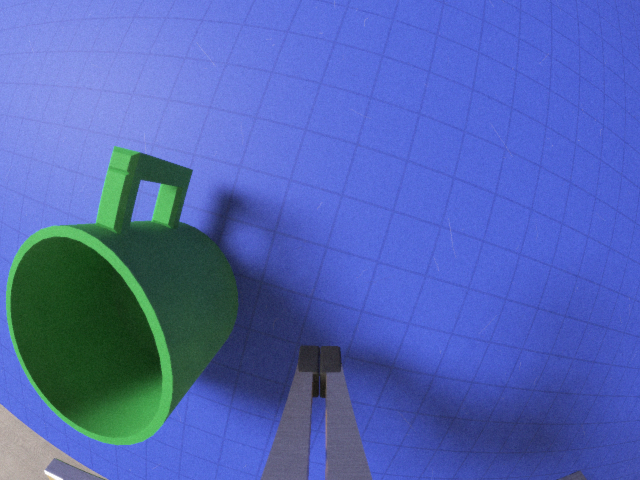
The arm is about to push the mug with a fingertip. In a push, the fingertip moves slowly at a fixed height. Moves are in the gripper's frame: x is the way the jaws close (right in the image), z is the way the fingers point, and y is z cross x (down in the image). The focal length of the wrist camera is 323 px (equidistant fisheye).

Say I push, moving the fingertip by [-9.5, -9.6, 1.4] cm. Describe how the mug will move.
It slides, and turns counterclockwise by about 30° (seen from above).

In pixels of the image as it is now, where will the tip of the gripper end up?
[118, 135]
